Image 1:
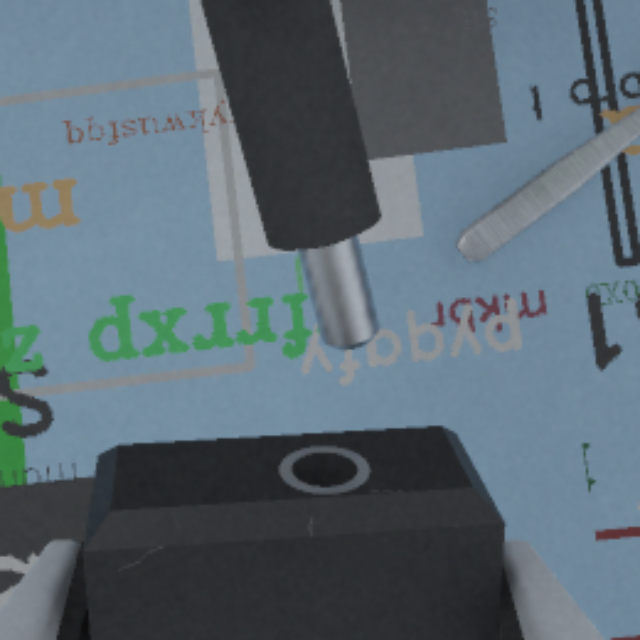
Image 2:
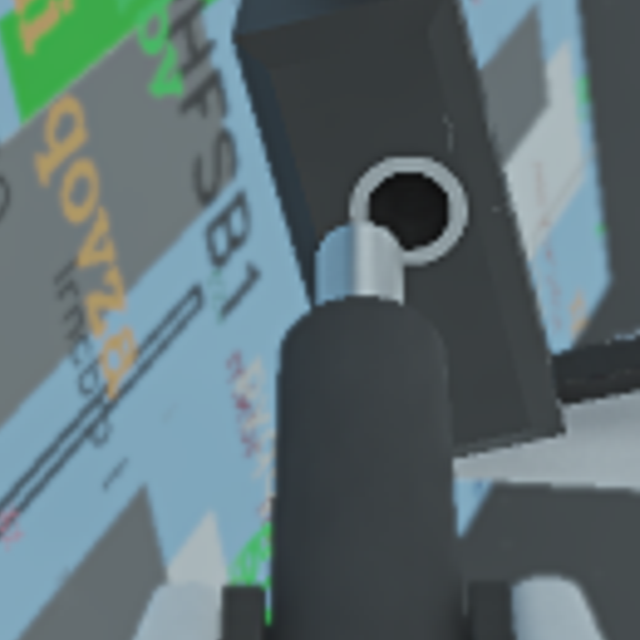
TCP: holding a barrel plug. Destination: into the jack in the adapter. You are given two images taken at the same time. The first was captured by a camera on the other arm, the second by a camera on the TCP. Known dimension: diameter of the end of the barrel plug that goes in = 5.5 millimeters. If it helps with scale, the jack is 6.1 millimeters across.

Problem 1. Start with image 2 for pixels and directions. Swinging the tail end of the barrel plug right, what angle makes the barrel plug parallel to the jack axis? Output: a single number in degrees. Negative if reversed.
-1.0

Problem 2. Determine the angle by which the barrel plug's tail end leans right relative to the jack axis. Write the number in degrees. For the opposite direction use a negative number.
+1.0

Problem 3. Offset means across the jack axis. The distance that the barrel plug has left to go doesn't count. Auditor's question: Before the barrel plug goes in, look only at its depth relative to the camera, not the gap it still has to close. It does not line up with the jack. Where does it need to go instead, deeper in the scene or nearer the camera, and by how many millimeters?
Deeper in the scene, 2 mm

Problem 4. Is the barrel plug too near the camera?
Yes

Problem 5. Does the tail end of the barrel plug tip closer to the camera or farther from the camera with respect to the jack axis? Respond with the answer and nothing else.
Farther

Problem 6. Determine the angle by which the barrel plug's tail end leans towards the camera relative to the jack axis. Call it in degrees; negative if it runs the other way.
-13.9

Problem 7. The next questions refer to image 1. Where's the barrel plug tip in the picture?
(352, 340)

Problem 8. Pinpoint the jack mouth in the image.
(324, 469)

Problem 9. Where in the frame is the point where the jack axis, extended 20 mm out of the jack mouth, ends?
(325, 264)

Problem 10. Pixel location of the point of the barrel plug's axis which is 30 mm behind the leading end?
(268, 12)

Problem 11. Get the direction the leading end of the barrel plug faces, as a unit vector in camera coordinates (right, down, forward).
[0.25, 0.92, 0.31]

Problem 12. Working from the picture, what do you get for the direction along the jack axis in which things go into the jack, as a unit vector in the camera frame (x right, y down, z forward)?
[0.01, 0.94, 0.33]

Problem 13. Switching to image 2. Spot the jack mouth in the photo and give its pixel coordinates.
(408, 210)

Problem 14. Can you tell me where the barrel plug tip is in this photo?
(359, 249)

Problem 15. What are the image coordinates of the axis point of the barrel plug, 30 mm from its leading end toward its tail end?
(365, 603)

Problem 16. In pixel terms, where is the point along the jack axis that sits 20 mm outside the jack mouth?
(412, 337)

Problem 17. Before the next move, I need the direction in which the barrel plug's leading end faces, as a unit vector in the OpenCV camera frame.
[0.00, -0.51, 0.86]

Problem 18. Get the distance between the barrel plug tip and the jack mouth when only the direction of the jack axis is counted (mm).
12 mm

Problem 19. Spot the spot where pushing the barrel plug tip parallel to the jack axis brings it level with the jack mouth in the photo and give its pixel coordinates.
(361, 182)

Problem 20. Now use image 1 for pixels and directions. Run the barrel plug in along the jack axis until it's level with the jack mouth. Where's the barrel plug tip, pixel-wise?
(351, 452)

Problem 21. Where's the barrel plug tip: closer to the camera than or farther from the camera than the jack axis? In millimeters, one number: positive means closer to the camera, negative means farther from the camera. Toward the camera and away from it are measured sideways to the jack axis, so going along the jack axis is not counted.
-3

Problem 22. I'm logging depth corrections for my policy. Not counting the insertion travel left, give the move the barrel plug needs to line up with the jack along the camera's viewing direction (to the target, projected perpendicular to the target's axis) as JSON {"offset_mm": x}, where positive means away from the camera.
{"offset_mm": -3}
